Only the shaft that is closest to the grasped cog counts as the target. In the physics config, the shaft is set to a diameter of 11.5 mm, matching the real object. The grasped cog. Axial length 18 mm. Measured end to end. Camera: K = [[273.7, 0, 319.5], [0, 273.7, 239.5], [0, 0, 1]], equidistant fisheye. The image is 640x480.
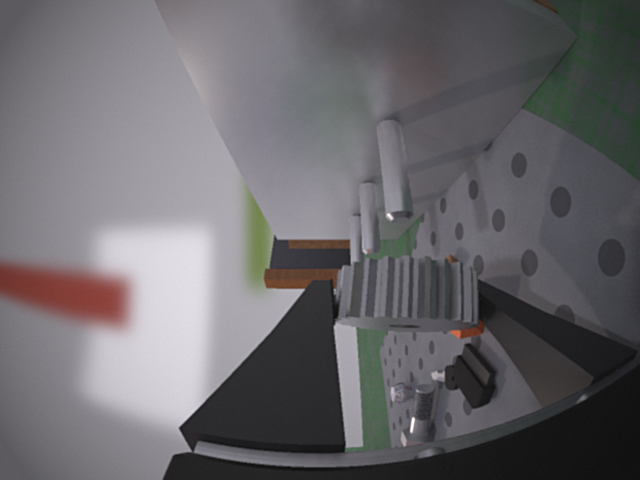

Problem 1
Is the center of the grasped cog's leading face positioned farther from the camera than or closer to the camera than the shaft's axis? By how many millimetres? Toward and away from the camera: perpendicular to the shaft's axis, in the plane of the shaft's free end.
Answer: farther, 0.9 mm
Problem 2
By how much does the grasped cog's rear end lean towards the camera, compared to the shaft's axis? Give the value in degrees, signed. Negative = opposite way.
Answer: 9.4
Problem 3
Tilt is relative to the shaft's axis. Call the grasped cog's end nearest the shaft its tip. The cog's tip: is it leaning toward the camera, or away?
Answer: away
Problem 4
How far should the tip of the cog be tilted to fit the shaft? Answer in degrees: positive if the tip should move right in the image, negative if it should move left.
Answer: -4.6°
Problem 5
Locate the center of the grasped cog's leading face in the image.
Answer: (407, 279)
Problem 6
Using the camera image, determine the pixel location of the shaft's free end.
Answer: (400, 220)
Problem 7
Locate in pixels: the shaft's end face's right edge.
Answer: (409, 219)
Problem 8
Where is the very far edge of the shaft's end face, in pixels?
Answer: (400, 223)
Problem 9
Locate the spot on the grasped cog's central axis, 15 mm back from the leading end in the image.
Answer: (405, 318)
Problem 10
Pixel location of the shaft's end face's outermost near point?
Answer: (400, 217)
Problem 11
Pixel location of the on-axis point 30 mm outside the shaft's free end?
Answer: (405, 296)
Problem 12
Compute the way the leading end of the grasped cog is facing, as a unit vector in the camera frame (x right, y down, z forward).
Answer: [0.13, -0.92, 0.38]
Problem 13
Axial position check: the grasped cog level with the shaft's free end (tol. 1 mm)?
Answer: no
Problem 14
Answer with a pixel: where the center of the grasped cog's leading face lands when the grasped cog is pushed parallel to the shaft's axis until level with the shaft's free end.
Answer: (403, 220)
